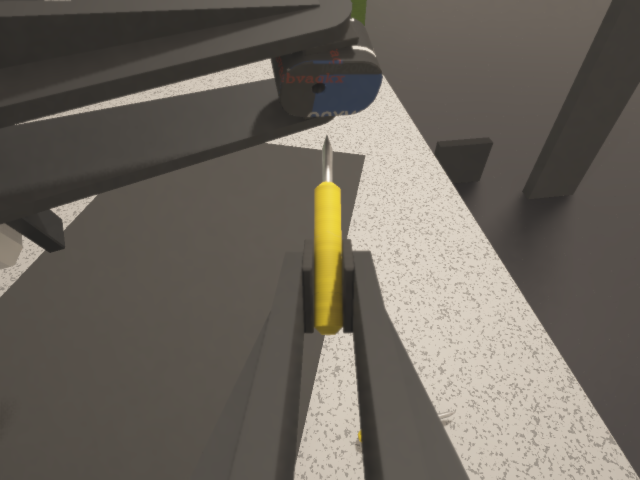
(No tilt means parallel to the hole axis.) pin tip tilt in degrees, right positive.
13
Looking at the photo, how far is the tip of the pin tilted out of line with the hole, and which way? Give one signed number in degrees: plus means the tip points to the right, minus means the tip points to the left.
13°
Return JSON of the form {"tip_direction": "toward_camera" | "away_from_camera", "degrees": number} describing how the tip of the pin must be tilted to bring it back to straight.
{"tip_direction": "away_from_camera", "degrees": 4}
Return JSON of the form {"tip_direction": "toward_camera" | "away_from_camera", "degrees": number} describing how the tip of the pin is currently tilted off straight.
{"tip_direction": "toward_camera", "degrees": 4}
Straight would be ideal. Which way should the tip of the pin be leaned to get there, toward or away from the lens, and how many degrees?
Away from the lens, 4°
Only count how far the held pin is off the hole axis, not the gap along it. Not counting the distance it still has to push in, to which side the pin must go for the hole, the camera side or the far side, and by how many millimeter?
To the camera side, 11.9 mm.
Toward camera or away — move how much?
11.9 mm toward the camera.
